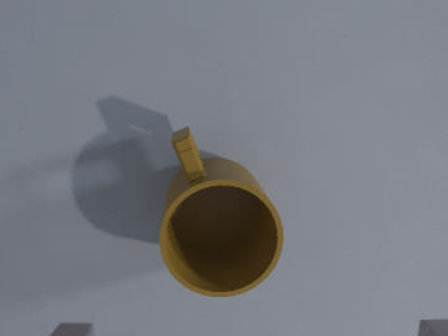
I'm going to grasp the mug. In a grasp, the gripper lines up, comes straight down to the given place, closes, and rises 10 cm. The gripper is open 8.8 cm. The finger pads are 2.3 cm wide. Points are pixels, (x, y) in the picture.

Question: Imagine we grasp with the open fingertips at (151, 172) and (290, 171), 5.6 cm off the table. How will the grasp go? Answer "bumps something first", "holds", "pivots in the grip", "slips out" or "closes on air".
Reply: holds
